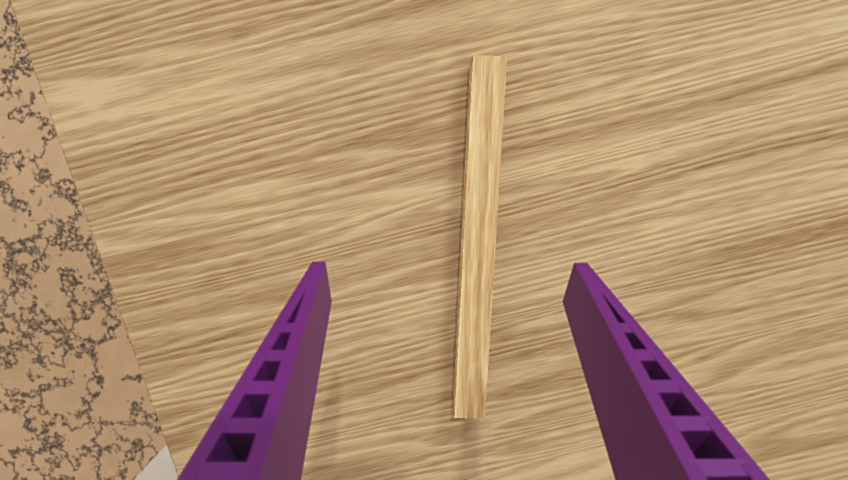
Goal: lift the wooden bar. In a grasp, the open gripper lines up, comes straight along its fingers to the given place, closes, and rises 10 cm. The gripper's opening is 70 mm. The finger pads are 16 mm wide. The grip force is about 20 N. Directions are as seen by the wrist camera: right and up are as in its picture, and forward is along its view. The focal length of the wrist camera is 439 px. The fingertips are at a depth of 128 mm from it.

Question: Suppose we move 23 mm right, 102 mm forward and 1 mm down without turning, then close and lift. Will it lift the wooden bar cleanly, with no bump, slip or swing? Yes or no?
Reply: No

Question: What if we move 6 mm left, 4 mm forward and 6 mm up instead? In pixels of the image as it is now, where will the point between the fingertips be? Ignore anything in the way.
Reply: (428, 260)

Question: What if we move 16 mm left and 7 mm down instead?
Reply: (394, 305)
